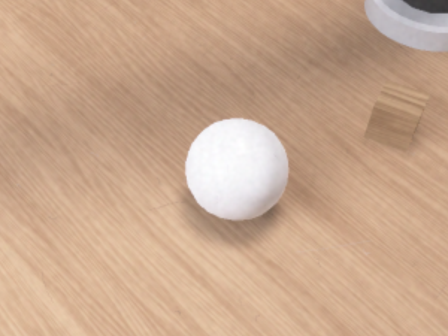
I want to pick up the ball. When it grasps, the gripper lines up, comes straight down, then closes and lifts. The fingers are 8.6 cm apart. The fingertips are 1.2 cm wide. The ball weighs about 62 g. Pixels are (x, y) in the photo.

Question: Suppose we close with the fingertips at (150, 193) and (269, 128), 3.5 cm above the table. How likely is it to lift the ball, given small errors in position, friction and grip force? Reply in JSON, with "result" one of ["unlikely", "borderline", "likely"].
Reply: {"result": "likely"}
